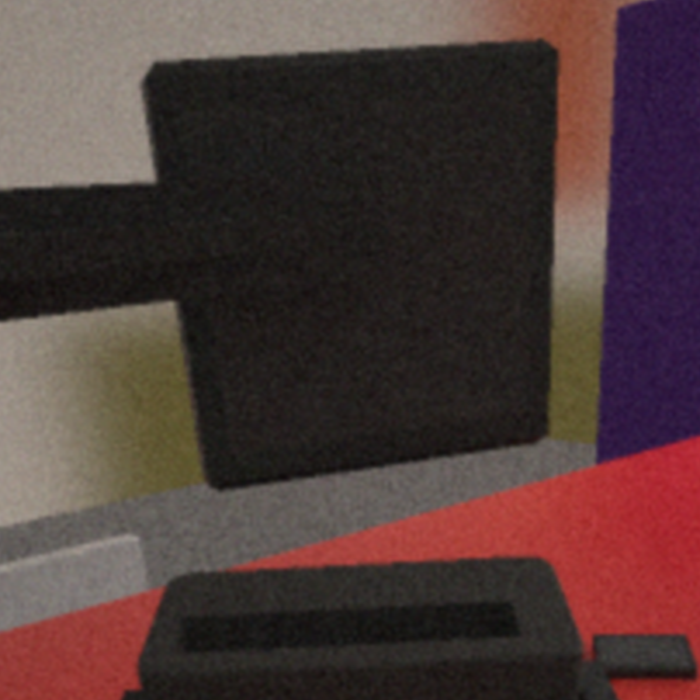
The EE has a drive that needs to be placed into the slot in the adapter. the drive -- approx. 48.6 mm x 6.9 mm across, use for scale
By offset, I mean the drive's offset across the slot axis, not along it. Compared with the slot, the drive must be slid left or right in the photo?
Left
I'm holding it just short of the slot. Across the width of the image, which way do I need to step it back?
To the left.
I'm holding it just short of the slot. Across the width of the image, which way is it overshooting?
To the right.
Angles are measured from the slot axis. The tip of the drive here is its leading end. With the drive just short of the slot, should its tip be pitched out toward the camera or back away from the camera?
Back away from the camera
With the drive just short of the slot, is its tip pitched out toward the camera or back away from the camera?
Out toward the camera
